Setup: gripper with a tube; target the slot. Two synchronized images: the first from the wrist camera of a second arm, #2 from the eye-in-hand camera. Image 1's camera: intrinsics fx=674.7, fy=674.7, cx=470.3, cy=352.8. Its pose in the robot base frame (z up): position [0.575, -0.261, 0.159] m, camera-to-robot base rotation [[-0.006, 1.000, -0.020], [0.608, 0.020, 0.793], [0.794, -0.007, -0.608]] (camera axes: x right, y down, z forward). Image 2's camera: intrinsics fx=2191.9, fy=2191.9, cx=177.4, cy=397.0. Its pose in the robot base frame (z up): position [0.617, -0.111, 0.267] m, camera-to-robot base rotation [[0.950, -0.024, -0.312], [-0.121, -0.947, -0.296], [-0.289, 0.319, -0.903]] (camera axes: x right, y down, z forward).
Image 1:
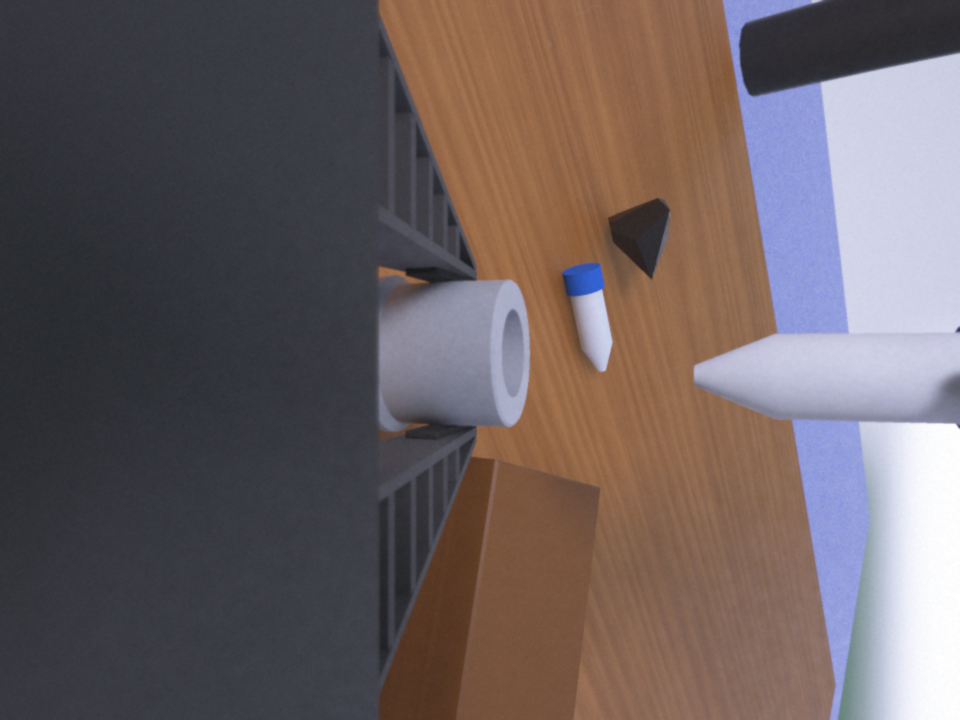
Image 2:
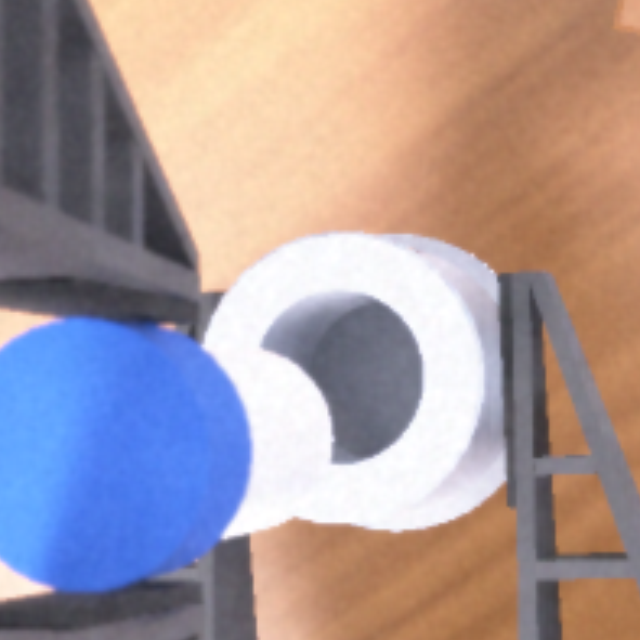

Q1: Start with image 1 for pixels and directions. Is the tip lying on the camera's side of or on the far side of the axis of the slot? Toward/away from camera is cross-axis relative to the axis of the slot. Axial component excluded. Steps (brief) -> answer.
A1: Image 1: tip at x=694, y=375, slot at x=513, y=353
Image 2: tip at x=287, y=434, slot at x=337, y=377
Let g be the gap along the axis, d the offset away from image 1's camera, and s the offset downward in image 1
s ≈ 3.4 mm
In image 1 it looks 26.7 mm out along the axis: 0.97 g + 0.25 d = 26.7
In image 2 it looks 4.4 mm across the axis (down is positive): -0.99 d - 0.12 s = 4.4
Solving: g = 28.8 mm, d = -4.9 mm
Answer: Camera's side
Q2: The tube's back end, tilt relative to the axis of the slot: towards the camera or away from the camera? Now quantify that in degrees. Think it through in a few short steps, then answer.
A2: If it were straight, the tube would be seen about 90° from end-on
It's seen about 89° from end-on
Its back end leans 90 - 89 = 1° towards the camera, so its tip points away from the camera
Answer: 1° towards
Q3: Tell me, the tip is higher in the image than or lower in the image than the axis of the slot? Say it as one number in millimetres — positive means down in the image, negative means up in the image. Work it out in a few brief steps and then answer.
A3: Tip at x=694, y=375, slot at x=513, y=353
Gap along the axis ≈ 28.9 mm
Pushed straight in, it lands at x=505, y=373
Its miss has a component of 20.4 px down in the image
Scale that way ≈ 6.06 px/mm
Offset = 20.4 / 6.06 = 3.4 mm
Answer: 3.4
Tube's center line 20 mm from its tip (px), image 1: x=846, y=377
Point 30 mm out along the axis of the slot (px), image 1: x=701, y=353
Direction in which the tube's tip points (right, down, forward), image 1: [-0.94, 0.00, 0.33]
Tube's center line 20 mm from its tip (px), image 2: x=202, y=443
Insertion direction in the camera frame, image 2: [0.31, 0.01, 0.95]
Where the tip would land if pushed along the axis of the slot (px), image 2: x=378, y=433
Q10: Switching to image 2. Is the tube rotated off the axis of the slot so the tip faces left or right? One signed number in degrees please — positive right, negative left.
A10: 0
